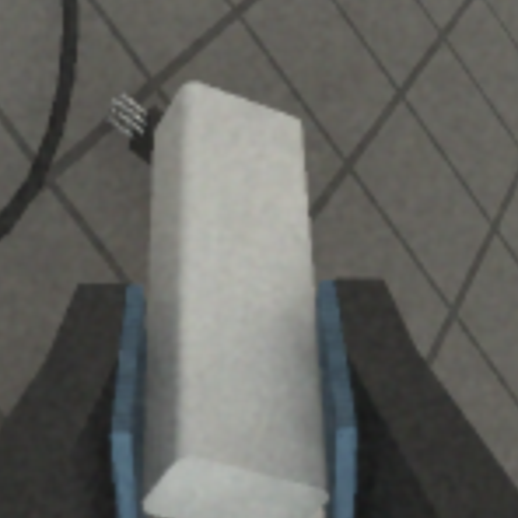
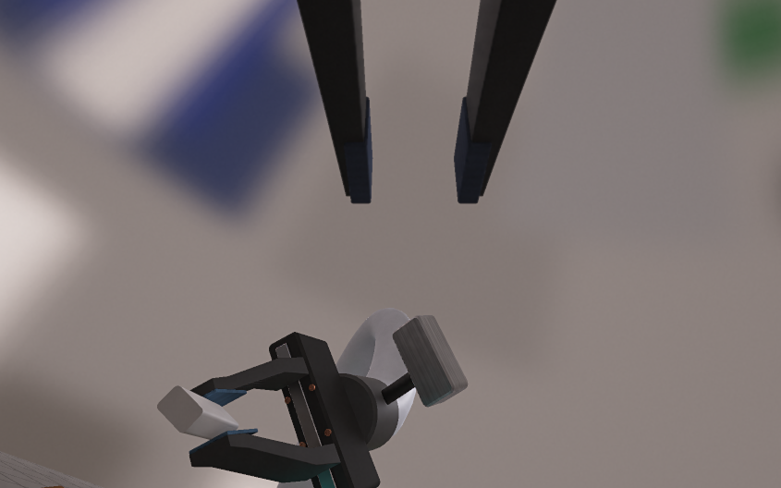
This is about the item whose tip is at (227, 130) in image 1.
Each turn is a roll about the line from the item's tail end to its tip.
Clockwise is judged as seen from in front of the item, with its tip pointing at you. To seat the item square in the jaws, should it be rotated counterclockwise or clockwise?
clockwise
